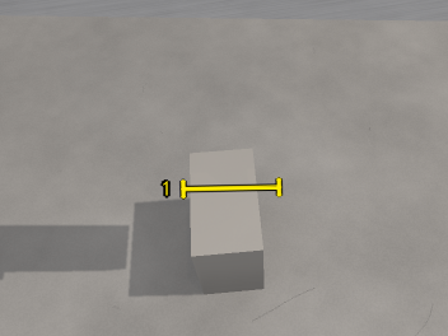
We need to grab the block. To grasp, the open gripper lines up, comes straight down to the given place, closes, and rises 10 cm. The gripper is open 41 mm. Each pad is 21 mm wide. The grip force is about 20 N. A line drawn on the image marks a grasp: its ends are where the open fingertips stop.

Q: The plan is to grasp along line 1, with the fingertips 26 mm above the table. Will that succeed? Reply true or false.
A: true
